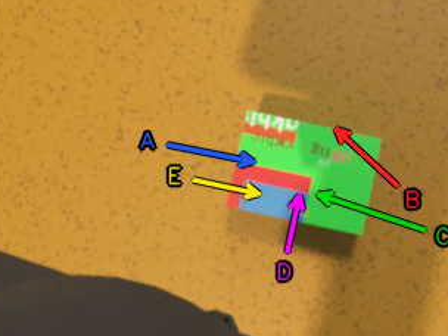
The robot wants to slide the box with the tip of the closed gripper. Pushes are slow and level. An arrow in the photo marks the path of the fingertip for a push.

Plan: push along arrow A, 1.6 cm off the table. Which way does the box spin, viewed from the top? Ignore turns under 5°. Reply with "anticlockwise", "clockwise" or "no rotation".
no rotation
